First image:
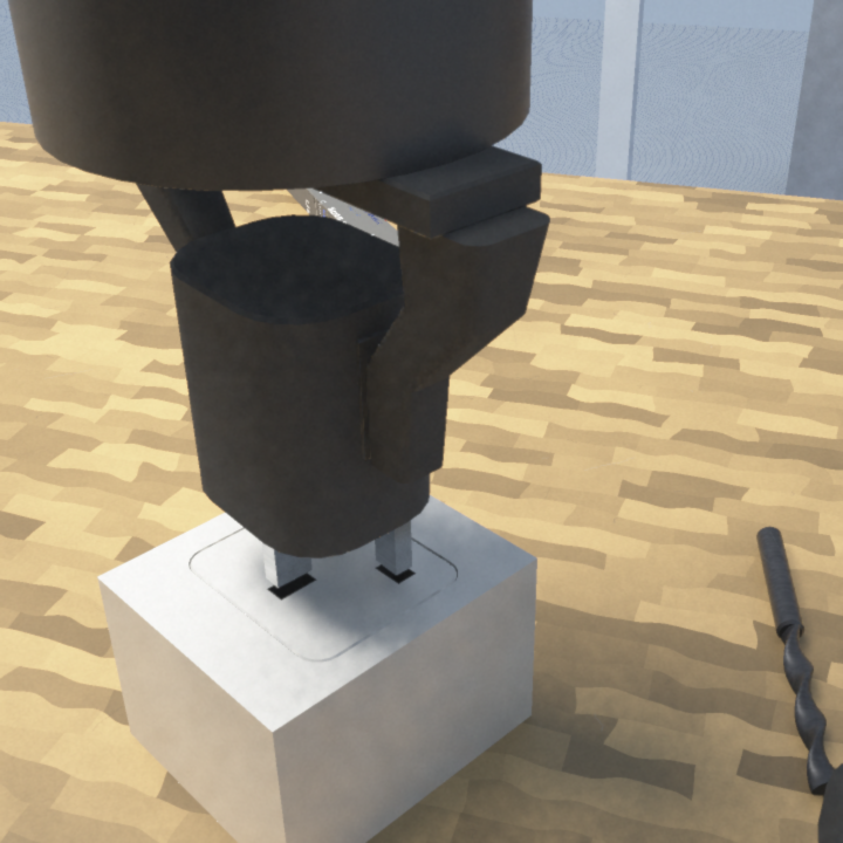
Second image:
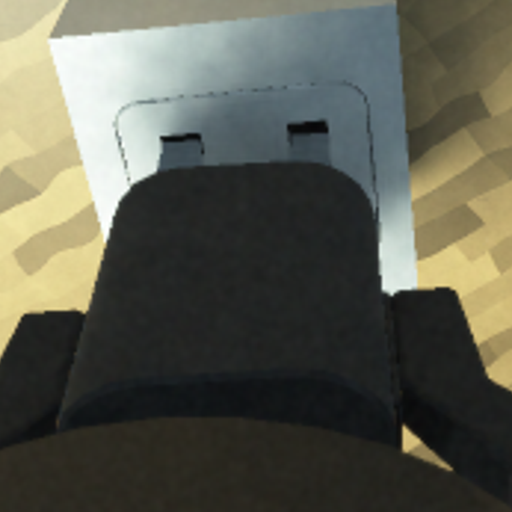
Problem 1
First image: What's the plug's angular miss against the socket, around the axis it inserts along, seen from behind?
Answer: 2.8 degrees clockwise

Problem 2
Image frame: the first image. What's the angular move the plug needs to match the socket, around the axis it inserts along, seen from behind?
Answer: 2.8 degrees counterclockwise
